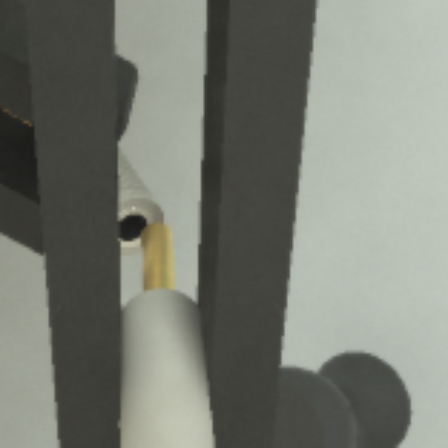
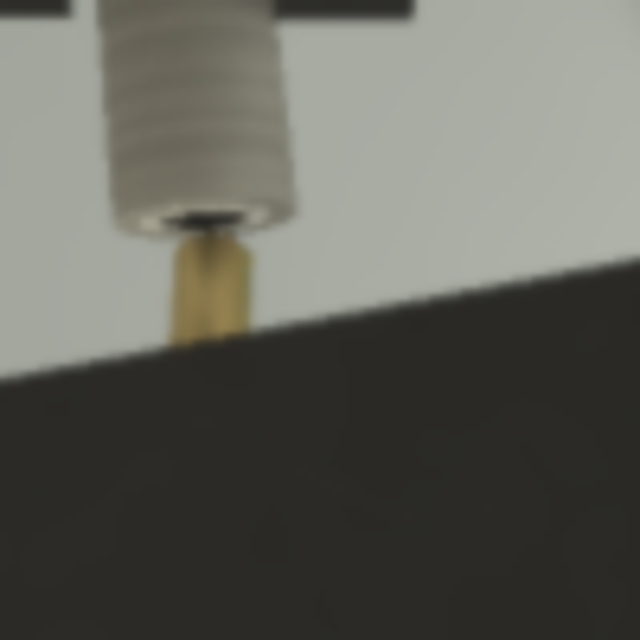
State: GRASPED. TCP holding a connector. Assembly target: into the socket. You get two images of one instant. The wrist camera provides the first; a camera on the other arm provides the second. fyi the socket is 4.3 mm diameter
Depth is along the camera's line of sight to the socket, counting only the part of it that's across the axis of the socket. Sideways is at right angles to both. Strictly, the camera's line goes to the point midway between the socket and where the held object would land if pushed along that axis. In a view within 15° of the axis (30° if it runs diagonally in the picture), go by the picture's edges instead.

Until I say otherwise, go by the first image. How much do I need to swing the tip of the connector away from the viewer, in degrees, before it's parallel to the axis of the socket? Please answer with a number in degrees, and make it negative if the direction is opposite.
-10
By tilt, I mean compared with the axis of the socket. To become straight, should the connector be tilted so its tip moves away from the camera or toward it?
It should be tilted so its tip moves toward the camera.
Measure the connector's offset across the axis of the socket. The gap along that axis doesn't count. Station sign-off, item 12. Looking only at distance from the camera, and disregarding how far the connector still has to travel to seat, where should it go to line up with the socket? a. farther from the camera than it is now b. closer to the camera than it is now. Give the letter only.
b
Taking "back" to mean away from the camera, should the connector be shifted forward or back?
forward
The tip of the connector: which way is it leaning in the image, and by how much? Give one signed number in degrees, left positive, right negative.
-17°
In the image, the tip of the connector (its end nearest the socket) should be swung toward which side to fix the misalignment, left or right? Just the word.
left
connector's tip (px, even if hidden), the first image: (156, 232)
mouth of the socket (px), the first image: (131, 227)
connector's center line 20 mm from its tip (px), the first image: (161, 332)
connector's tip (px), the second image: (214, 246)
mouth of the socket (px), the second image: (205, 219)
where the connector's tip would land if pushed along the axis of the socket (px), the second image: (213, 233)
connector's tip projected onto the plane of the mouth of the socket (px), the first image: (154, 229)
